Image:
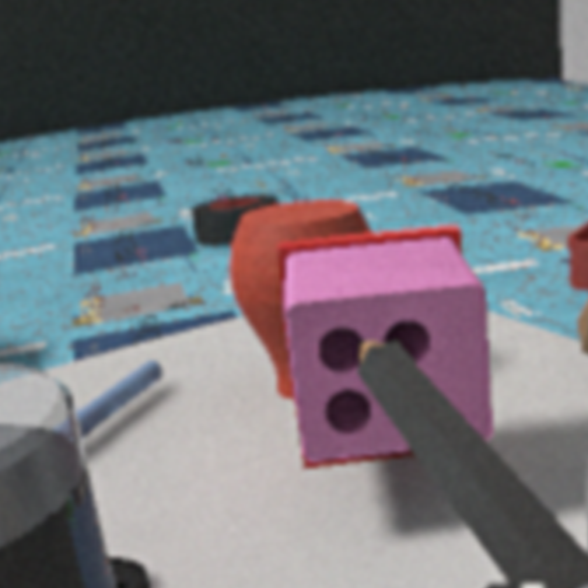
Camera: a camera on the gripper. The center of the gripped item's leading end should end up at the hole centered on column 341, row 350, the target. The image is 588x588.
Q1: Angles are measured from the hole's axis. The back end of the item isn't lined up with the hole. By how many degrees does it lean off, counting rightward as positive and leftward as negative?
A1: +9°
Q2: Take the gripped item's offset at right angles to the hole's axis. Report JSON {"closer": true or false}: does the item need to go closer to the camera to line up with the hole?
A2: {"closer": false}
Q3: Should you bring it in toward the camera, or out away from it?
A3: Out away from it
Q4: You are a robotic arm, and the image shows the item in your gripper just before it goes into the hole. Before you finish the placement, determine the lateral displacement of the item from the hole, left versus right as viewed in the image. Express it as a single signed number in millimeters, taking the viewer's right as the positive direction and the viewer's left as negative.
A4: +4.7 mm
